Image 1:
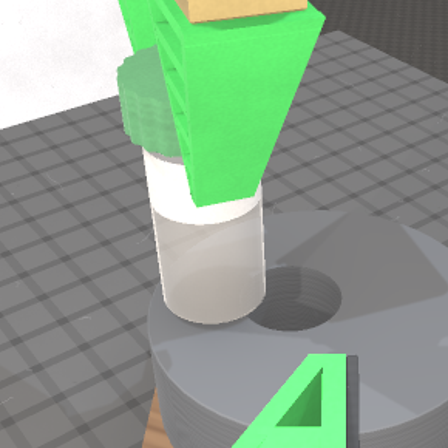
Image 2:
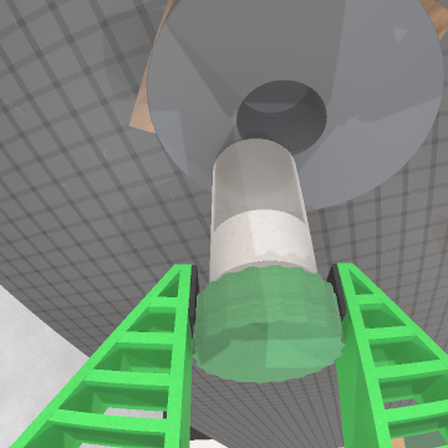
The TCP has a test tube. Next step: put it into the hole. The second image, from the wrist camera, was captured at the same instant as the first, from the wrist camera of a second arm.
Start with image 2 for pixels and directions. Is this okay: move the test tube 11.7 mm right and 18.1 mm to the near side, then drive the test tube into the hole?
Yes. It's already straight, so go ahead.
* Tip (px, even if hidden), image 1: (215, 292)
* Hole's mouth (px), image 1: (290, 297)
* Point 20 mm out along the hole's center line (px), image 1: (289, 240)
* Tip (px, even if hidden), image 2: (254, 171)
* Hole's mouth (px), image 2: (282, 120)
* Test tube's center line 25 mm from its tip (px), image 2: (259, 223)
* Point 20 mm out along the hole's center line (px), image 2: (290, 158)
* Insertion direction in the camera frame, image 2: [0.00, -0.73, 0.69]
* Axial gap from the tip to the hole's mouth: 1.2 mm
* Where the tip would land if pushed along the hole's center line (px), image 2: (254, 169)
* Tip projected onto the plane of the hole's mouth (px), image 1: (215, 296)
